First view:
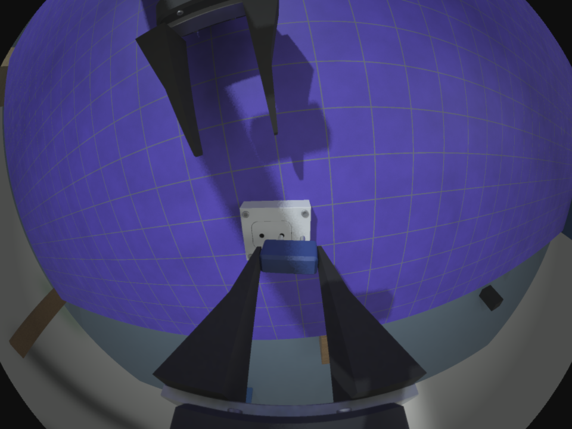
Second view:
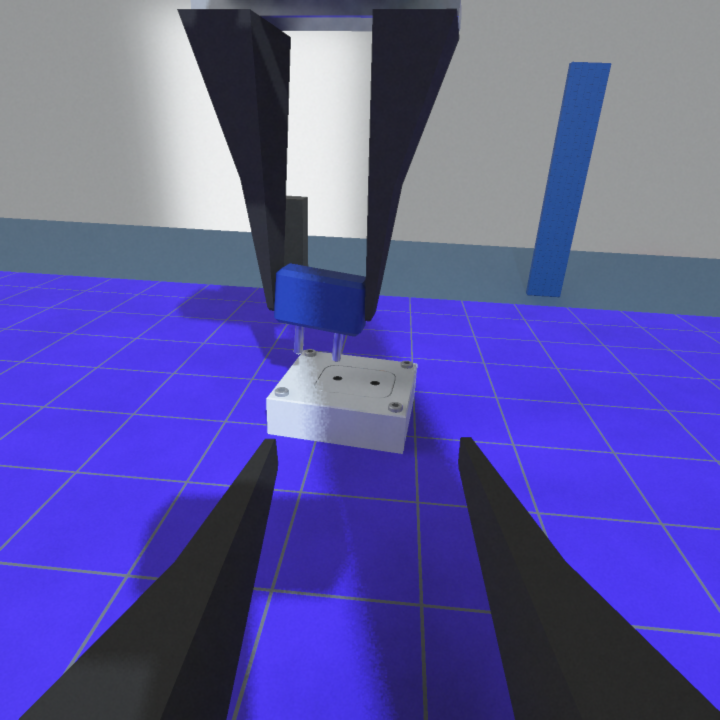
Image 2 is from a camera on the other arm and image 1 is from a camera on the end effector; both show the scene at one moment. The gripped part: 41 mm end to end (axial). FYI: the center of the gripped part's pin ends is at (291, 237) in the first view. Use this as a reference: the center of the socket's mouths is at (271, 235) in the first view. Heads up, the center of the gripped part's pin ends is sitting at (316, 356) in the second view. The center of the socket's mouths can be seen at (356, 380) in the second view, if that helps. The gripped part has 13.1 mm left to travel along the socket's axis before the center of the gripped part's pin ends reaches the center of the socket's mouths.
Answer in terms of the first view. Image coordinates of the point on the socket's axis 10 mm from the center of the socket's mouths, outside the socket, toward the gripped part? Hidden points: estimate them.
(270, 241)
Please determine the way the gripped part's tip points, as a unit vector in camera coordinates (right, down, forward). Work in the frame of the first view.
[0.09, -0.41, 0.91]
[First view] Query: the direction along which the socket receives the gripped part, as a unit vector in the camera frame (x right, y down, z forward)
[0.01, -0.39, 0.92]
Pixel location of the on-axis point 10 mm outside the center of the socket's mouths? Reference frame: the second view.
(357, 362)
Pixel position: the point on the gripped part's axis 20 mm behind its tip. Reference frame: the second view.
(320, 317)
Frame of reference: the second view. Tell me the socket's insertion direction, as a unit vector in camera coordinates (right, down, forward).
[-0.04, 0.91, 0.41]
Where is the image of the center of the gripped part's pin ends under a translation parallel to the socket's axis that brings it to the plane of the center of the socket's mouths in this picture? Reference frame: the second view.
(316, 380)
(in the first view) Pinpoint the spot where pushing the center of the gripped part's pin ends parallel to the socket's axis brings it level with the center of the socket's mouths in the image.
(291, 230)
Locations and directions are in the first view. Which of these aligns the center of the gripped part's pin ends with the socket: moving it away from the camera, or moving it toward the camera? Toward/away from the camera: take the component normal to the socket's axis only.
Away
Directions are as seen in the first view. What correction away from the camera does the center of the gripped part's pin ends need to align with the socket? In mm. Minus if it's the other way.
7.1
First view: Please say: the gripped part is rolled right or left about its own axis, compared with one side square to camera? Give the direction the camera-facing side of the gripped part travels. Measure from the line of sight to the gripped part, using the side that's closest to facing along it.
Left
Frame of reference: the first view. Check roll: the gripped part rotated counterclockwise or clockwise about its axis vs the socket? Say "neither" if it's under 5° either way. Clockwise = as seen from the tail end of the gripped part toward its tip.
neither
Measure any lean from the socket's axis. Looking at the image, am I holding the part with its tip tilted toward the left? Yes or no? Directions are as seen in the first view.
No
